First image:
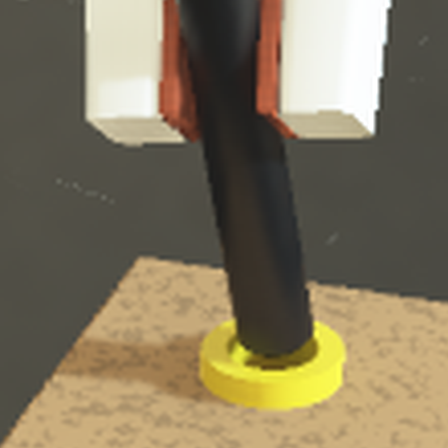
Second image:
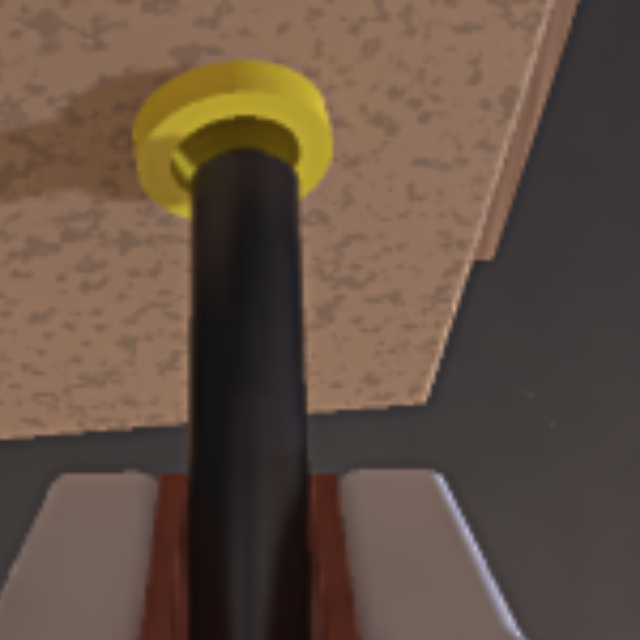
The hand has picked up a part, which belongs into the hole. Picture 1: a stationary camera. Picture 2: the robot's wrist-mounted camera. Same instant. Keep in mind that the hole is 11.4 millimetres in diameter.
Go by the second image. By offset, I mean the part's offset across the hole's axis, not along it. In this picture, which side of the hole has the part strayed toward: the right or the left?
It has strayed toward the right.

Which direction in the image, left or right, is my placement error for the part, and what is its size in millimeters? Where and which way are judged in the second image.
Right, 0.6 mm

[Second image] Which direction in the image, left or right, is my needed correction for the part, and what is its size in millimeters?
Left, 0.6 mm

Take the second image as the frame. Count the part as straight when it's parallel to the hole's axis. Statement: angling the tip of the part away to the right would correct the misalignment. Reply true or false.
false

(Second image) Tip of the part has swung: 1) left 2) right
2

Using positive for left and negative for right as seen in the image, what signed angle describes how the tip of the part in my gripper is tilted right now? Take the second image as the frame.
-8.5°

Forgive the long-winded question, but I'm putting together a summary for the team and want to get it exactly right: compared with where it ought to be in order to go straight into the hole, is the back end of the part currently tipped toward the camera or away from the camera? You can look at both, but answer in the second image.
Away

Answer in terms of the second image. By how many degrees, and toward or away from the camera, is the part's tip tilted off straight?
6.4 degrees, toward the camera.

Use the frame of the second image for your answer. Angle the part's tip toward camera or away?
away
